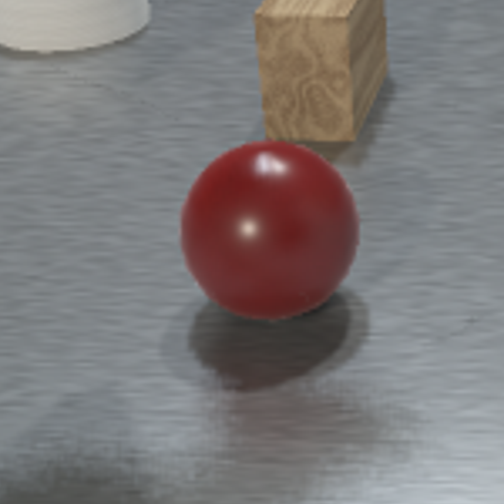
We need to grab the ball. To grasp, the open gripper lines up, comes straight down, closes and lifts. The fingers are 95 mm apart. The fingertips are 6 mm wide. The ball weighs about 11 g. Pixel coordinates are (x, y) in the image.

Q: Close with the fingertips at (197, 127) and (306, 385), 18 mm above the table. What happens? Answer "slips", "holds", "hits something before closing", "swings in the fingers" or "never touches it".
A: holds
